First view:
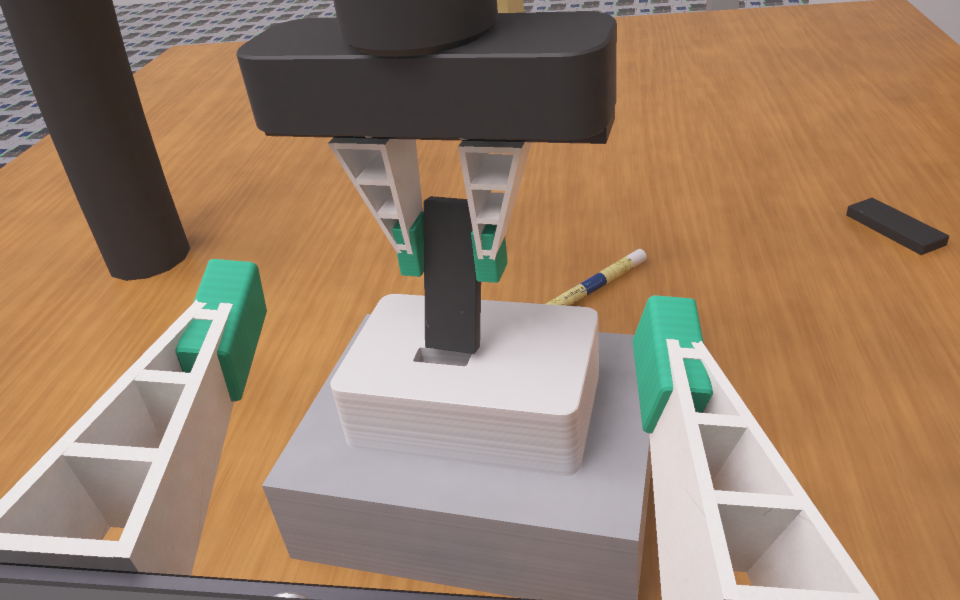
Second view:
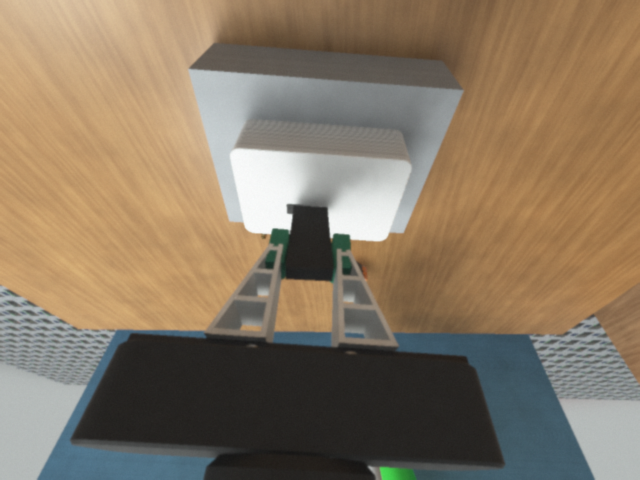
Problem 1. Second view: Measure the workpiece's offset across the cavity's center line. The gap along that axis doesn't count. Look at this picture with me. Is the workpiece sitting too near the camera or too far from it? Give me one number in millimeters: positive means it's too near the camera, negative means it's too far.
+2.6 mm

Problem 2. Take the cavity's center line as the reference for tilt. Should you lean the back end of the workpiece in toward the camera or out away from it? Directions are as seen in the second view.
away

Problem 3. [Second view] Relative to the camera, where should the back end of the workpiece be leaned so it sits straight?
Away from the camera

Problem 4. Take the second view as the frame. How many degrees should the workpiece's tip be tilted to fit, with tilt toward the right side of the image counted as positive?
1.7°

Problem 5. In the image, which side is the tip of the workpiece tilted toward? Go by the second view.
Left

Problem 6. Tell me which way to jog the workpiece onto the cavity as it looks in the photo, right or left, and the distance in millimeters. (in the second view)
Left, 4.0 millimeters
